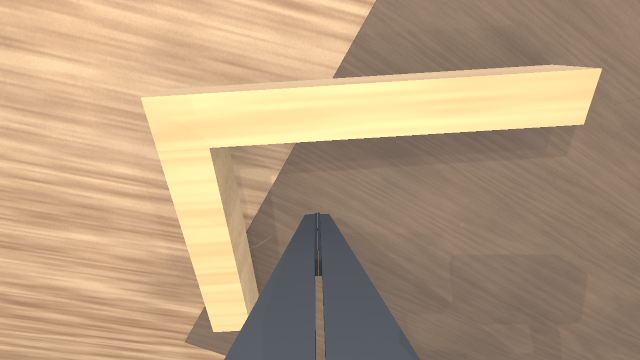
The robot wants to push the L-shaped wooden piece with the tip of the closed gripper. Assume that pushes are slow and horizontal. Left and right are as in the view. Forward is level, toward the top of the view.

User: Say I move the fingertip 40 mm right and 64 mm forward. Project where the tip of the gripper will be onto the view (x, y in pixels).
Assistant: (423, 75)

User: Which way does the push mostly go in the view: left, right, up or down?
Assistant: up

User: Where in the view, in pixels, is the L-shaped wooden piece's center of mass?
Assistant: (302, 163)

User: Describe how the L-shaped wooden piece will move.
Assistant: It slides, and turns counterclockwise by about 10° (seen from above).

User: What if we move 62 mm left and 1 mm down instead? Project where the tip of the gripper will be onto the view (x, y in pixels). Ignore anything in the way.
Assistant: (183, 221)

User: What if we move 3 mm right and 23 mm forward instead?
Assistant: (324, 176)

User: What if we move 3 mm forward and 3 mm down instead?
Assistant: (317, 210)

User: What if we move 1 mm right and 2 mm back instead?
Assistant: (319, 224)
